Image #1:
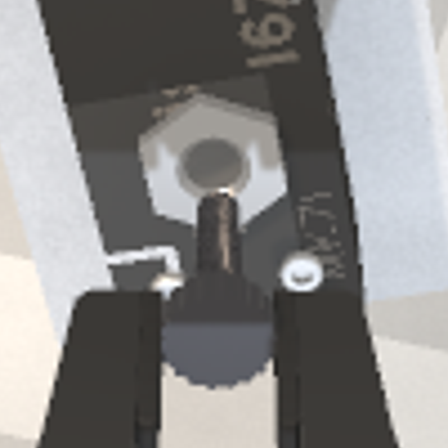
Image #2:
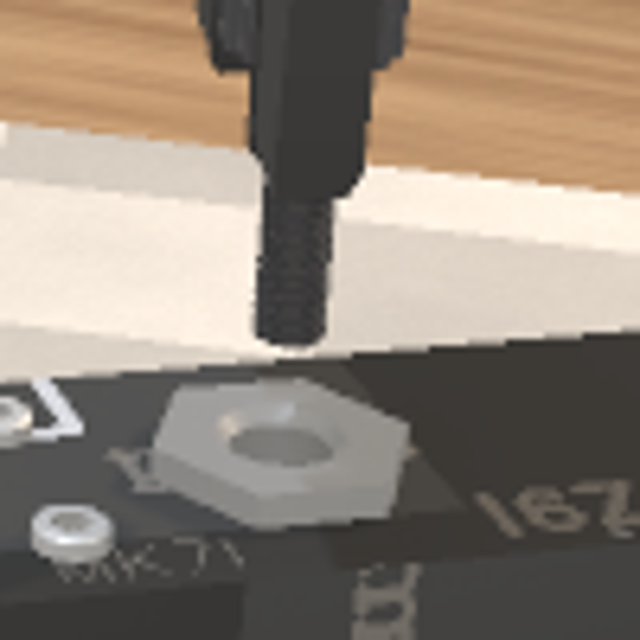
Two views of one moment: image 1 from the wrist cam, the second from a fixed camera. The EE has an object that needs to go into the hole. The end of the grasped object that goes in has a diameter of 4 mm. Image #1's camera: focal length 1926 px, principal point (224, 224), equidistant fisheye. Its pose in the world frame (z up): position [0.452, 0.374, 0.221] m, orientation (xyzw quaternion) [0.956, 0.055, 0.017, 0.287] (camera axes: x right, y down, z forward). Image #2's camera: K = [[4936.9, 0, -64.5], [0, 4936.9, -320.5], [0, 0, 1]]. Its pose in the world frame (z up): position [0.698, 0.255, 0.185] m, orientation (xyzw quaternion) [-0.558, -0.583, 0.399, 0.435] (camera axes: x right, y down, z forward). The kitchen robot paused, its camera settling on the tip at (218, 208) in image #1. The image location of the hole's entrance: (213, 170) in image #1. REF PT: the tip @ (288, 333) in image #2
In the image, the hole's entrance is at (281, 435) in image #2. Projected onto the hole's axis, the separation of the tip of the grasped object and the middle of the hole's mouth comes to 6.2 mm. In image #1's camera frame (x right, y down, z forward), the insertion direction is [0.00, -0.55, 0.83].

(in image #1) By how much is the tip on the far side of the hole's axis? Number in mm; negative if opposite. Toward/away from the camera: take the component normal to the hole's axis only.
0
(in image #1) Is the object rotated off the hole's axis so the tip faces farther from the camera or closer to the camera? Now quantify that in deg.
Closer, 1°
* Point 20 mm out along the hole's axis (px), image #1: (212, 296)
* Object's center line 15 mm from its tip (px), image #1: (218, 308)
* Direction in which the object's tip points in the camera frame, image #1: [0.00, -0.56, 0.83]
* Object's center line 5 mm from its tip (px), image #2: (295, 245)
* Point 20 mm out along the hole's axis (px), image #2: (313, 84)
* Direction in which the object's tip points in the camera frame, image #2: [-0.05, 0.95, 0.30]
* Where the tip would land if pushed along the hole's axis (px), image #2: (278, 439)
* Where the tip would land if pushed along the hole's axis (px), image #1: (218, 172)
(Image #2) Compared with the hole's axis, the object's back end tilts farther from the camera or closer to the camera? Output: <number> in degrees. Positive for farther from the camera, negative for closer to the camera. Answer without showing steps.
0
